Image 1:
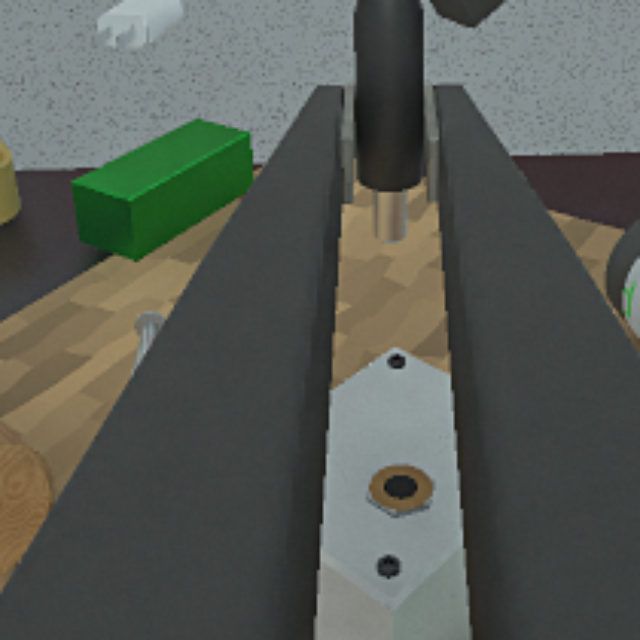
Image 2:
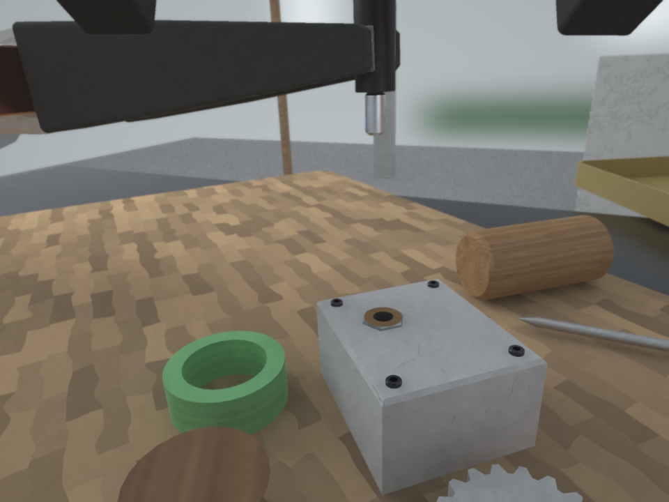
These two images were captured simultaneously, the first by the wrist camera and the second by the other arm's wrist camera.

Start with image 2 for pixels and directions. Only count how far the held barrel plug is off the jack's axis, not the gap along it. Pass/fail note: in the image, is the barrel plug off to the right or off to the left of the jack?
Off to the left
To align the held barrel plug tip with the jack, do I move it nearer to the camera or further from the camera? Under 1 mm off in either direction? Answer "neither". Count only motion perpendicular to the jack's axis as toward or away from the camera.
Nearer
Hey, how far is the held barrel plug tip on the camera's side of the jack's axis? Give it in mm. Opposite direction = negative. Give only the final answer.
-2.8
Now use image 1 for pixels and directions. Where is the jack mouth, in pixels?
(400,486)
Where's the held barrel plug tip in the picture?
(390,238)
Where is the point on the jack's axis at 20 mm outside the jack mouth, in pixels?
(400,398)
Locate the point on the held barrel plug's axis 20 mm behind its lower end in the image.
(389,124)
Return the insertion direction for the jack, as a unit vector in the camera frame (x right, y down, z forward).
[0.01, 0.92, 0.39]
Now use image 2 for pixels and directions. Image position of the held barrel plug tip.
(375,134)
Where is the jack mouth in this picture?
(383,316)
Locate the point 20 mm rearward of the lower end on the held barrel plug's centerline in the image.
(374,53)
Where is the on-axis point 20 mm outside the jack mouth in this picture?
(383,256)
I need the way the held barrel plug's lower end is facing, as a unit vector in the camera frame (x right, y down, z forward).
[0.04, 0.93, 0.37]
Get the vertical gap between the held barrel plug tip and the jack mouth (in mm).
54.1 mm
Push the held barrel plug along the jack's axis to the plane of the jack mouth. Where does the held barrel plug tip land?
(376,312)
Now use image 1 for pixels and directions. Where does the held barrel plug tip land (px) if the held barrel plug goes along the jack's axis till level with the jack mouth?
(391,498)
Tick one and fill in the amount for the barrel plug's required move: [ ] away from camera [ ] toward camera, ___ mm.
Away from camera, 2.9 mm
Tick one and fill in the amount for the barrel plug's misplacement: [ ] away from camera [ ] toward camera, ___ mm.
Toward camera, 2.9 mm
